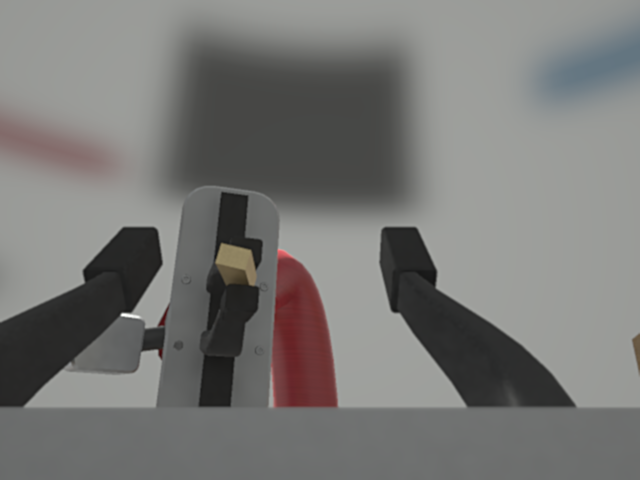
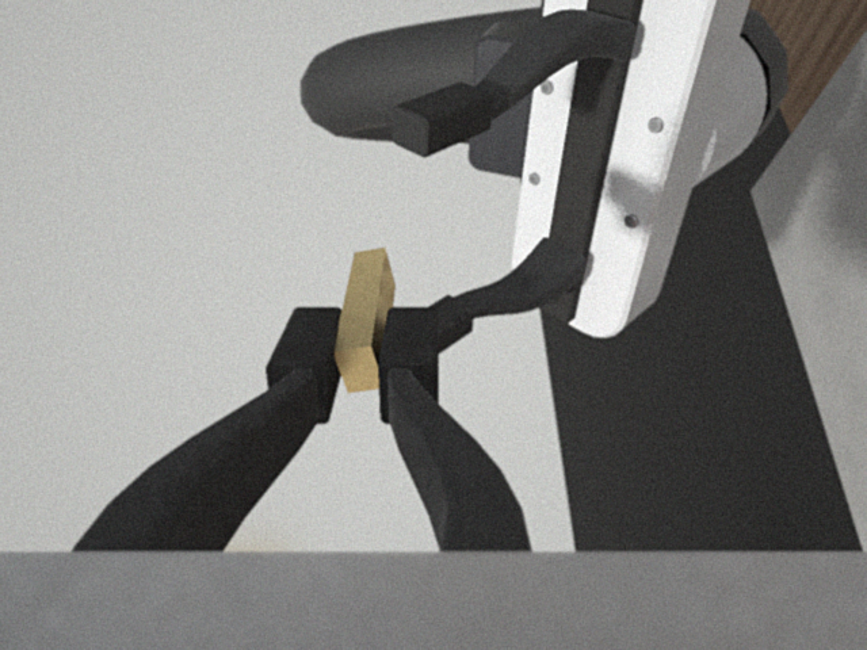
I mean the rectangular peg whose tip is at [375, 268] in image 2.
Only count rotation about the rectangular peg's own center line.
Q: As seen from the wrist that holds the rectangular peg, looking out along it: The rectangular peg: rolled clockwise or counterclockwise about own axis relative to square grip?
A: counterclockwise
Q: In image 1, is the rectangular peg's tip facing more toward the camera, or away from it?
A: toward
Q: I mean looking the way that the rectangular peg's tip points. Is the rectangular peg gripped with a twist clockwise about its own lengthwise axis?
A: no
